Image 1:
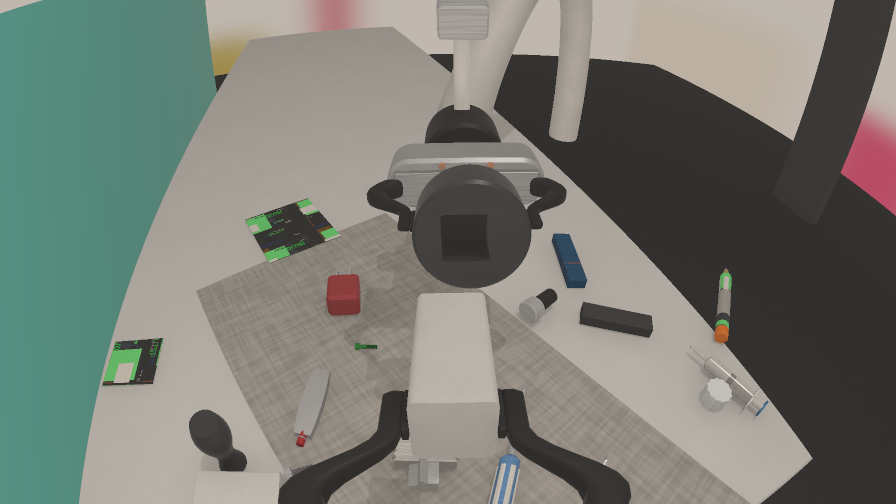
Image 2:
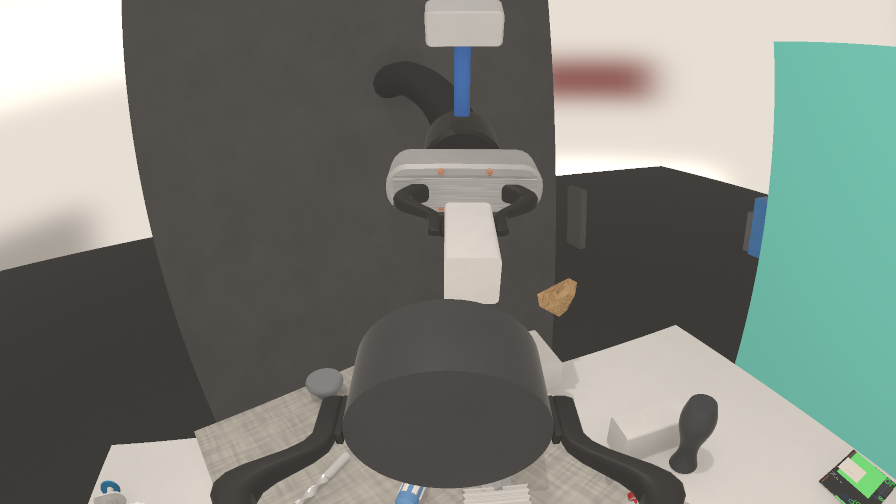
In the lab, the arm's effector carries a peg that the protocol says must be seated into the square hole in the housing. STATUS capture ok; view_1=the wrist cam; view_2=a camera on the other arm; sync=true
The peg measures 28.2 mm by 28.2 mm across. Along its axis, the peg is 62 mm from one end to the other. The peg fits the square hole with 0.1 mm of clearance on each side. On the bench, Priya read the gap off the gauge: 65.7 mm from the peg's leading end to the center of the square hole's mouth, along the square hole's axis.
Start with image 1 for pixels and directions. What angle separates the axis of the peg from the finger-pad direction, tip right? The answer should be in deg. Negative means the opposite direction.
0
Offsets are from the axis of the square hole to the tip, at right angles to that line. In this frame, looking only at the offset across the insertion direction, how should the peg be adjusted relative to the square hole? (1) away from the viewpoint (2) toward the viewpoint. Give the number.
2
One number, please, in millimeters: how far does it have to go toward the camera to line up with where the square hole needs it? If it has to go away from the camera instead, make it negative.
+7.9 mm
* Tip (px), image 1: [451, 320]
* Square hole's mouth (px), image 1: [465, 238]
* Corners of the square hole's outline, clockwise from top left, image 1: [439, 215], [491, 214], [490, 260], [440, 261]
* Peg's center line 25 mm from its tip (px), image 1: [452, 358]
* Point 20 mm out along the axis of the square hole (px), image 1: [467, 255]
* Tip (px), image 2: [472, 281]
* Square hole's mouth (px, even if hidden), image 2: [458, 367]
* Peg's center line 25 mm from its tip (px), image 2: [470, 255]
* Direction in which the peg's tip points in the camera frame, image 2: [0.00, 0.52, -0.85]
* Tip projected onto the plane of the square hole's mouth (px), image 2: [479, 381]
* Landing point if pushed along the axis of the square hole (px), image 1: [450, 252]
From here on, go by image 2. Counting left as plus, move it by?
7.9 mm
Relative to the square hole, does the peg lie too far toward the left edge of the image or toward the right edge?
It lies too far toward the right edge.
